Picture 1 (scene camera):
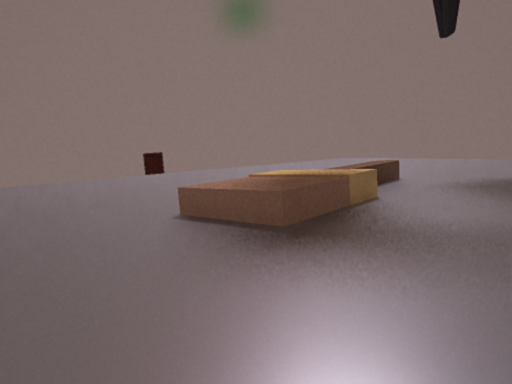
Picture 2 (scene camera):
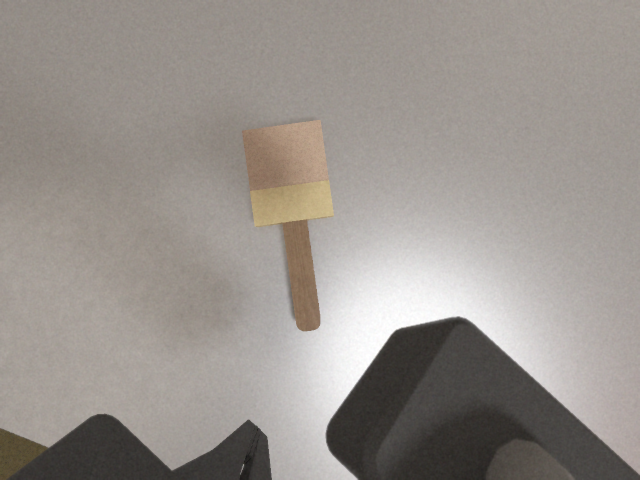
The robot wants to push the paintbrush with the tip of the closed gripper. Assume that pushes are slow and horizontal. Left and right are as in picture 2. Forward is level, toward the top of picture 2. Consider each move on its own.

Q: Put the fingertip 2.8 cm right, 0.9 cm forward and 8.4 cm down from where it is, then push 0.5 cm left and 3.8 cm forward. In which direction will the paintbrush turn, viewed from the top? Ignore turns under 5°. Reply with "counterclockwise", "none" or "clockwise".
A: none

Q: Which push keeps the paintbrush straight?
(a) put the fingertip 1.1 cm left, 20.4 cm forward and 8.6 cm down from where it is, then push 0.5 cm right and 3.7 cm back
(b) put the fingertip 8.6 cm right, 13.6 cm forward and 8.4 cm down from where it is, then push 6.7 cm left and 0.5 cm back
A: (a)

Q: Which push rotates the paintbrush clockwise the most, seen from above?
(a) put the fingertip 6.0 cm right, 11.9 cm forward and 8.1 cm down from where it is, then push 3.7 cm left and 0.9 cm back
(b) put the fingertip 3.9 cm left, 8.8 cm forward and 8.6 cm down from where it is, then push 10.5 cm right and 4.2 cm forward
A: (a)

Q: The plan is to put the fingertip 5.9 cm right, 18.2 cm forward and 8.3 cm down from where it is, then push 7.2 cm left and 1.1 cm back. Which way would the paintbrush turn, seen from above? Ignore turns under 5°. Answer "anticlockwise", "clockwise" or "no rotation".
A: anticlockwise

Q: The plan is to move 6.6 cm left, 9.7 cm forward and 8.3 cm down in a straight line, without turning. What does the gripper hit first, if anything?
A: Nothing

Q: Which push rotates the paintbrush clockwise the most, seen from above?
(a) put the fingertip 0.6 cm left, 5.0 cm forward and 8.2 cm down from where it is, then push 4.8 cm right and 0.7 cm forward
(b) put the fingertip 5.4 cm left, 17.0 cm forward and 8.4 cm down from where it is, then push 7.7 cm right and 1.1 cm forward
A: (b)

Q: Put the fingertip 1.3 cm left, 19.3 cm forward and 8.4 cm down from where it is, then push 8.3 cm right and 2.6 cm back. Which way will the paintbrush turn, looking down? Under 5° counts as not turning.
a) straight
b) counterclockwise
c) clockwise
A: c

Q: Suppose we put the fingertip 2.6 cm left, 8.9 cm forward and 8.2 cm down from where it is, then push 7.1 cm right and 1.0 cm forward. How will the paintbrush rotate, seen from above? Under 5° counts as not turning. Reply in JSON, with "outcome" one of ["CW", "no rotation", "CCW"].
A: {"outcome": "CCW"}

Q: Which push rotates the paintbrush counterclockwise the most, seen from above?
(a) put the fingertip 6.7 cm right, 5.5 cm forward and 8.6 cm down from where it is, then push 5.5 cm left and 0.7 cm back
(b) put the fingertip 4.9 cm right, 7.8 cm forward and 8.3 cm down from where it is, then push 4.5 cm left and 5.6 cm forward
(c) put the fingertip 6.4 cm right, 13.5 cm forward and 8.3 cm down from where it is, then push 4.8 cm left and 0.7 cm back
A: (c)

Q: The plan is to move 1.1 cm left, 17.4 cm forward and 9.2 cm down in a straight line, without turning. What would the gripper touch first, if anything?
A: The paintbrush

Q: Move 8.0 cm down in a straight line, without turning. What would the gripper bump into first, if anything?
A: Nothing

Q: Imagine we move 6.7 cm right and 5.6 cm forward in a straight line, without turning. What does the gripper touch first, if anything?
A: Nothing
